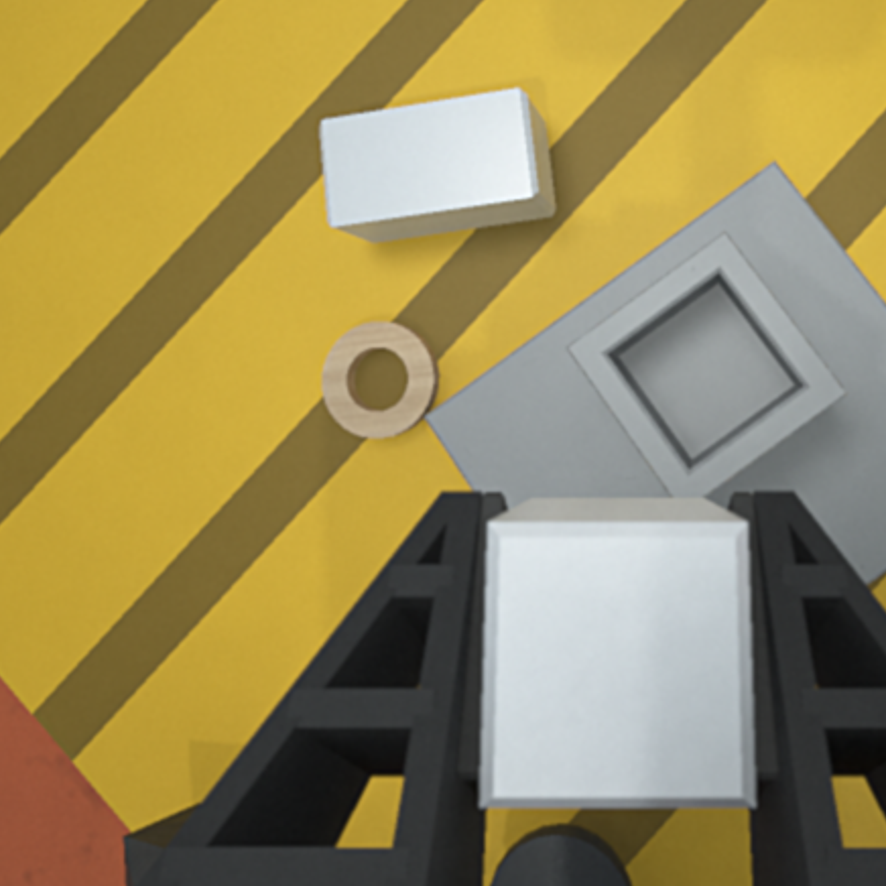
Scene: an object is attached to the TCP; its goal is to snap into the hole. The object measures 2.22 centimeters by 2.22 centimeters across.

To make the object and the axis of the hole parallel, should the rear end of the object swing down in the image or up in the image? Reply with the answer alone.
Down
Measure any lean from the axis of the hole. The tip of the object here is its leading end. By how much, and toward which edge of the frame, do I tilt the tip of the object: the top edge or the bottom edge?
5° toward the top edge
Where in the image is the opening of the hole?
[704, 370]
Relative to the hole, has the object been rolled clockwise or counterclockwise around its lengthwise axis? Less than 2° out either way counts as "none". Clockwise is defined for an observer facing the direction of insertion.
Clockwise
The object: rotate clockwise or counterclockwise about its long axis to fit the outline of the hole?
Counterclockwise
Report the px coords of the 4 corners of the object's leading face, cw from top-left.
[542, 506], [693, 506], [696, 668], [539, 668]
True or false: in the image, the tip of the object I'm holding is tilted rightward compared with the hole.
False
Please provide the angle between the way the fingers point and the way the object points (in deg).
65
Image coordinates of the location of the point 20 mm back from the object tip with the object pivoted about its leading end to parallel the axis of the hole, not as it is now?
[597, 629]
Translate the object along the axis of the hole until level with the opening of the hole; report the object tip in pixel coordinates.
[639, 538]
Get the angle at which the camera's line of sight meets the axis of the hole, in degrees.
1
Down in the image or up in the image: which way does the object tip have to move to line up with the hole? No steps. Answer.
Up
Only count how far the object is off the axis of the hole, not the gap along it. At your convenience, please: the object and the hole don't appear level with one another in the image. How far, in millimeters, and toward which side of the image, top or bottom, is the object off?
Toward the bottom, 28 mm
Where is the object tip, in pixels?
[617, 586]
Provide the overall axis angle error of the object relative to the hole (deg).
8
